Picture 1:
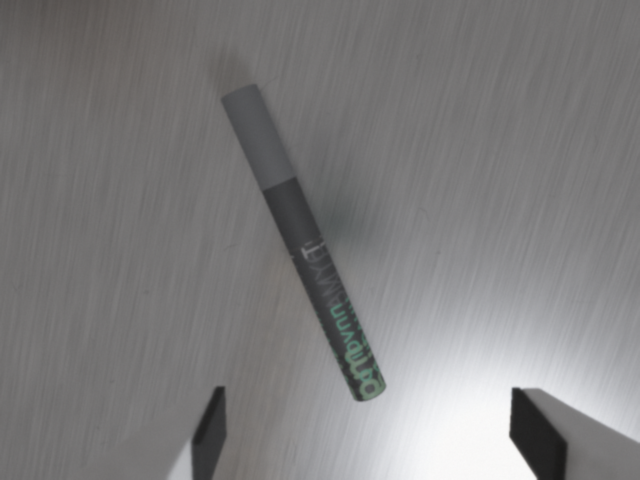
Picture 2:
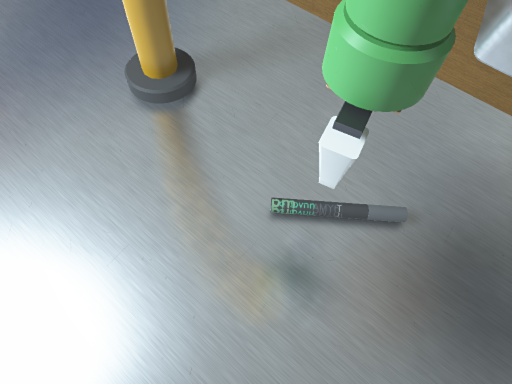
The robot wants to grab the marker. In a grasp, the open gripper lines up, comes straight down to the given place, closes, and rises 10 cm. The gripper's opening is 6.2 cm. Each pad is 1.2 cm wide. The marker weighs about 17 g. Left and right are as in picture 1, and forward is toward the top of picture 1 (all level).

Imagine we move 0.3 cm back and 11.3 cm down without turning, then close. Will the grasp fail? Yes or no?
No

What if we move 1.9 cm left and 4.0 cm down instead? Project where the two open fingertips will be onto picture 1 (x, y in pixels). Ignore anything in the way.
(187, 344) and (396, 345)

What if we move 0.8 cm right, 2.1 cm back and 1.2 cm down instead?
(268, 466) and (517, 467)

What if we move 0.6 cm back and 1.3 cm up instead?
(215, 471) and (529, 472)

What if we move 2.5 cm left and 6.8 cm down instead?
(190, 316) and (367, 317)
